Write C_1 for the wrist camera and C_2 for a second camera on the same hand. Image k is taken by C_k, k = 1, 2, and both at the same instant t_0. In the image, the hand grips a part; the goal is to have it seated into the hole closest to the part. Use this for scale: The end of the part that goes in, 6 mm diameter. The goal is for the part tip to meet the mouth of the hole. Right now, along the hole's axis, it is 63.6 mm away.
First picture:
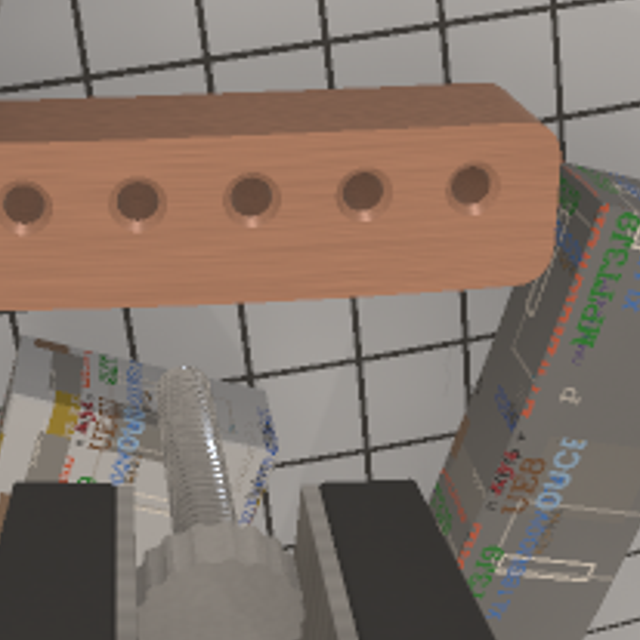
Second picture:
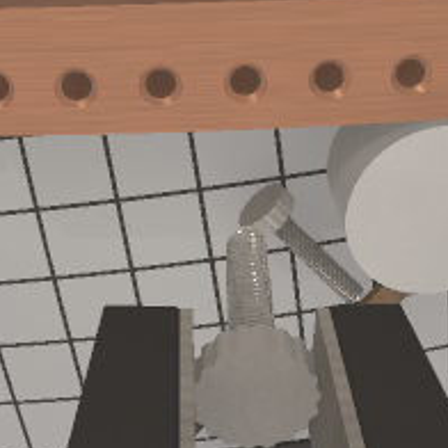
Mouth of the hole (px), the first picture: [137, 204]
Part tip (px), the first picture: [182, 387]
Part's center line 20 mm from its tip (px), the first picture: [200, 497]
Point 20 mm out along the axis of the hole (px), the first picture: [139, 253]
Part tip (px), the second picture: [246, 245]
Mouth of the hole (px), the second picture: [245, 83]
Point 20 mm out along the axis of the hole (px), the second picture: [252, 119]
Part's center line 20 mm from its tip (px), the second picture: [250, 316]
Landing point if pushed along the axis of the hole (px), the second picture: [226, 93]
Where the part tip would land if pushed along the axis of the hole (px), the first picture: [163, 190]
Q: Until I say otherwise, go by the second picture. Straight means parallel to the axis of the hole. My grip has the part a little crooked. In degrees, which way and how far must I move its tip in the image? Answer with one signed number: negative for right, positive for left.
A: 2°
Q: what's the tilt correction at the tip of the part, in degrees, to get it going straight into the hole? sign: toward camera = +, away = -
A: +3°
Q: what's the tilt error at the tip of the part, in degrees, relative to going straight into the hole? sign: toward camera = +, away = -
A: -3°
